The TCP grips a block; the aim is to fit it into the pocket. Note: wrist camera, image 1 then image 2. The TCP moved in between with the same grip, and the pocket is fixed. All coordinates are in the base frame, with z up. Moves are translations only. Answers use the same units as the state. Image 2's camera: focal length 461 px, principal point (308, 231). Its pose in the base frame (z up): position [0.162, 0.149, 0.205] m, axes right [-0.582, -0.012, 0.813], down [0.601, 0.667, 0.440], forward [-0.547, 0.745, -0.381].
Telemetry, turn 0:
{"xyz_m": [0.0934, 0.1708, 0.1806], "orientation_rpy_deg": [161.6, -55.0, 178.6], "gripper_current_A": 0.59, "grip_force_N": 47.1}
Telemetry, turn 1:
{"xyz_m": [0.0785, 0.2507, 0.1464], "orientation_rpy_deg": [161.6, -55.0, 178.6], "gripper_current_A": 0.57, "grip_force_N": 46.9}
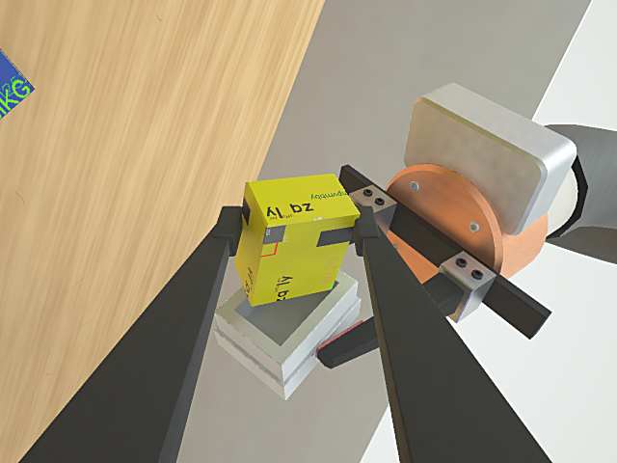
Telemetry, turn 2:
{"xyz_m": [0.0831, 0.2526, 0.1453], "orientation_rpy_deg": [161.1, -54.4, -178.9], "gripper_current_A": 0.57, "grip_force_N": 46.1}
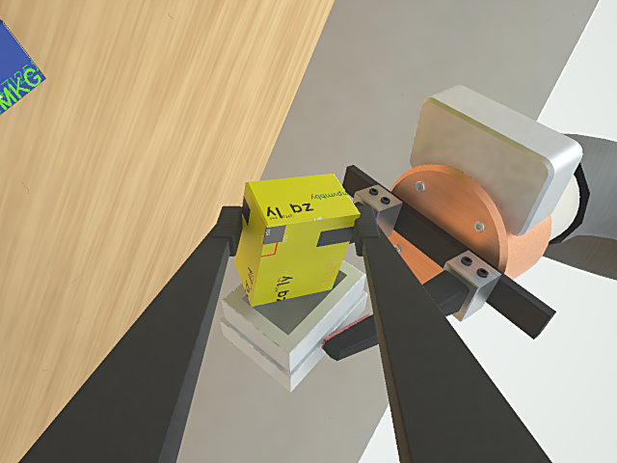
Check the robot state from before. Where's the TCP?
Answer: [0.0831, 0.2526, 0.1453]
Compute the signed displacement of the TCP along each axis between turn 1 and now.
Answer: [0.0046, 0.0019, -0.0011]
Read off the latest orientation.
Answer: [161.1, -54.4, -178.9]
